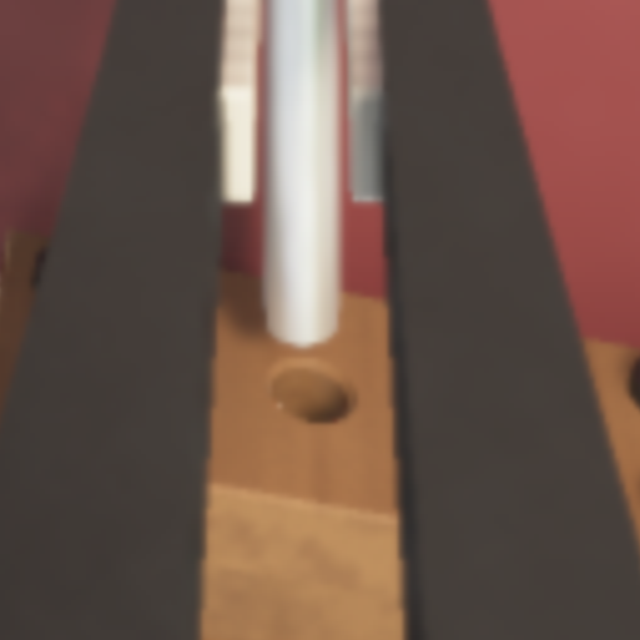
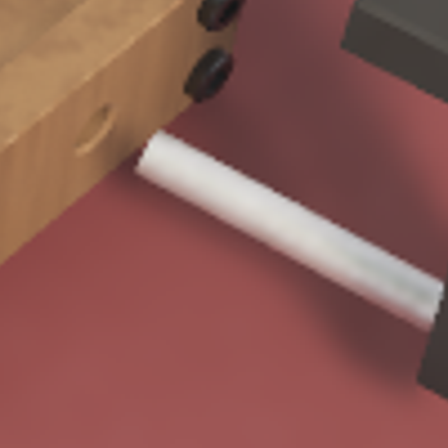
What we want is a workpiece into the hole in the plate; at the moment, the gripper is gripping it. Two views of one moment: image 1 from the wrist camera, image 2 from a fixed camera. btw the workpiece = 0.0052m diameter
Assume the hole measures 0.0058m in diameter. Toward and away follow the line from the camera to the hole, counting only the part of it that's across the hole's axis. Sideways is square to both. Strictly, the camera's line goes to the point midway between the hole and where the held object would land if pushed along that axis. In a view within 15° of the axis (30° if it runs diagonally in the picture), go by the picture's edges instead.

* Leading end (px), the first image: (302,321)
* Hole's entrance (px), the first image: (311,389)
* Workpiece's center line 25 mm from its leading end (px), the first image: (302,17)
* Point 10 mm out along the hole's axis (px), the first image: (344,283)
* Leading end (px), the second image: (148,152)
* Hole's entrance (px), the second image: (95,129)
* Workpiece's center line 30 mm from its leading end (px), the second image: (406,291)
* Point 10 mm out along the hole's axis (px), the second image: (167,186)
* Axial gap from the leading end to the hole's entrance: 5.7 mm
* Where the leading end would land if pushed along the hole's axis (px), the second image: (108,120)
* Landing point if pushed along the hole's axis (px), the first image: (284,381)

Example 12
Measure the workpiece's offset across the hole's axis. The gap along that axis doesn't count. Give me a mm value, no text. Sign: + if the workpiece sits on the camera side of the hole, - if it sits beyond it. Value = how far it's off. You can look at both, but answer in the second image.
-1.3

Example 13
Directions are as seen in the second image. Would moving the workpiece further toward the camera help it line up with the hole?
Yes

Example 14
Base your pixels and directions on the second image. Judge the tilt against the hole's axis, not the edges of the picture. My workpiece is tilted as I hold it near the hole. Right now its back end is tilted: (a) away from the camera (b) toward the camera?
a

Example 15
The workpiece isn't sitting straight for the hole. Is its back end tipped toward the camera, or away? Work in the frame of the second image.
Away

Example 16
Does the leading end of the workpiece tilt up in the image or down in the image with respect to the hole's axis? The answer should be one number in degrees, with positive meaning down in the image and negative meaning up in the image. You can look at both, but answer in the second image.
10

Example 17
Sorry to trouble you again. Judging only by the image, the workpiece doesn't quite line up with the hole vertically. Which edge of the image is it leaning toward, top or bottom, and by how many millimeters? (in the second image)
Top, 1.6 mm
